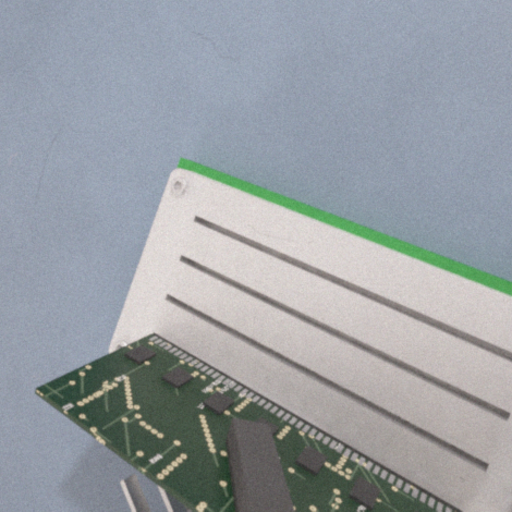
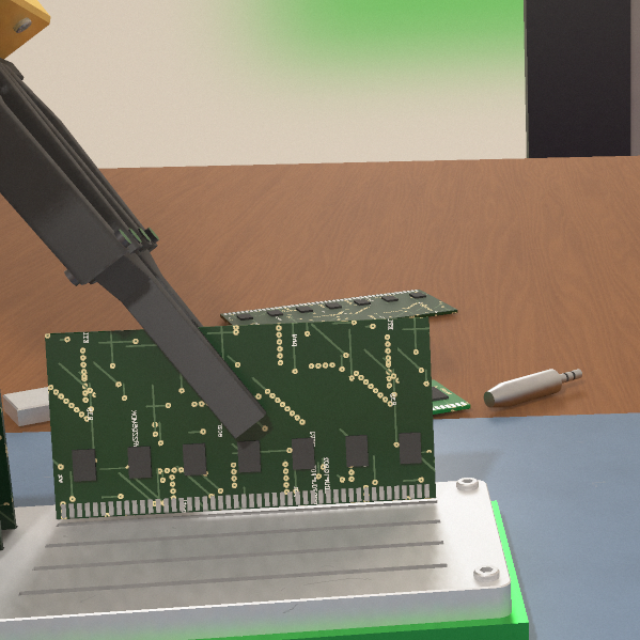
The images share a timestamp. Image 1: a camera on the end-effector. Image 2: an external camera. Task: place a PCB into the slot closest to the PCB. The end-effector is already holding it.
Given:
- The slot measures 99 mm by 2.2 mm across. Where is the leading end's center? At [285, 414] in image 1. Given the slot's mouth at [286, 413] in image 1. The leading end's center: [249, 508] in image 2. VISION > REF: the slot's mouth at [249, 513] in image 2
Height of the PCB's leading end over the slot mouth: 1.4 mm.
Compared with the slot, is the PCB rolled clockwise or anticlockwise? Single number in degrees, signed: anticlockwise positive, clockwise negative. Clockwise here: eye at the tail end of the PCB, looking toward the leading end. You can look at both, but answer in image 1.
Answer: 0
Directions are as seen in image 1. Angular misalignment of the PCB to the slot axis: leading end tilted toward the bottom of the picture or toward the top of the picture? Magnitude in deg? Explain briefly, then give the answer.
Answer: Leading end at [285, 414]
30 mm back along its center line: [235, 466]
If it were straight, that would be at [242, 448]
The difference has a component of 20.2 px toward the bottom of the picture
At about 4.42 px/mm, that's 20.2 / 4.42 = 4.6 mm
Its tail end leans asin(4.6 / 30) = 9° that way, so its leading end points toward the top of the picture
So: 9° up
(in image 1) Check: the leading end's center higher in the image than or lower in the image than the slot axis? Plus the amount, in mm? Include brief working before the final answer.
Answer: Leading end at [285, 414], slot at [286, 413]
Gap along the axis ≈ 1.4 mm
Pushed straight in, it lands at [286, 412]
Its miss has a component of 0.6 px toward the top of the picture
Scale that way ≈ 3.61 px/mm
Offset = 0.6 / 3.61 = 0.2 mm
So: 0.2 mm higher
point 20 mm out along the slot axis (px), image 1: [260, 434]
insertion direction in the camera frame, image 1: [0.46, 0.09, 0.89]
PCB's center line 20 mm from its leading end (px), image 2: [245, 433]
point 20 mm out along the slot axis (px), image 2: [244, 441]
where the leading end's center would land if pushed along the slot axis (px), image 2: [249, 513]
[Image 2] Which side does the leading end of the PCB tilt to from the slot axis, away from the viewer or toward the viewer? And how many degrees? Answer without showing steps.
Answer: 10° toward
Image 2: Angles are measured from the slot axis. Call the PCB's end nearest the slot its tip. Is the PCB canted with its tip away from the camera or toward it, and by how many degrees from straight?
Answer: Tip toward the camera, 10°
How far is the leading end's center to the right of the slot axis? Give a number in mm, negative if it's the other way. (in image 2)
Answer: -0.1
